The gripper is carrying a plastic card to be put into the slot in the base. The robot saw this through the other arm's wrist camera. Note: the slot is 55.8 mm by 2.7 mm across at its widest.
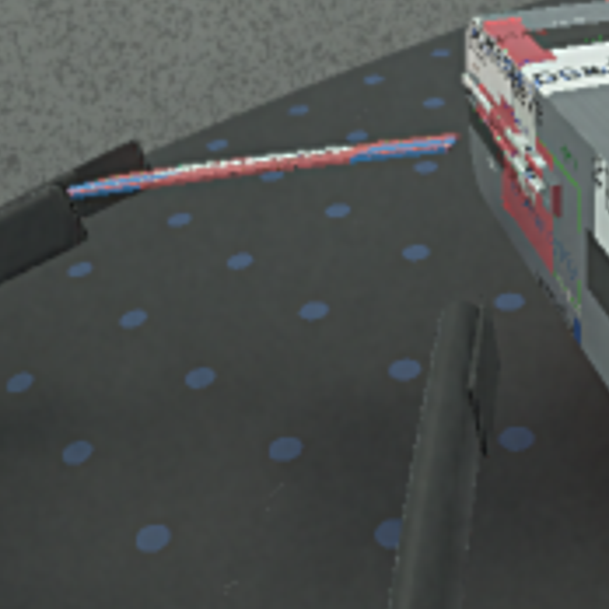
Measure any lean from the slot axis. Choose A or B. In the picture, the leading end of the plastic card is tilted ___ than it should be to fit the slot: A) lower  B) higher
A
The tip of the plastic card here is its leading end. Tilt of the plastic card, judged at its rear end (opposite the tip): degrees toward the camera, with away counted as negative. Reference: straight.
-15°
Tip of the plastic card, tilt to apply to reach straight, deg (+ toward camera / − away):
-15°
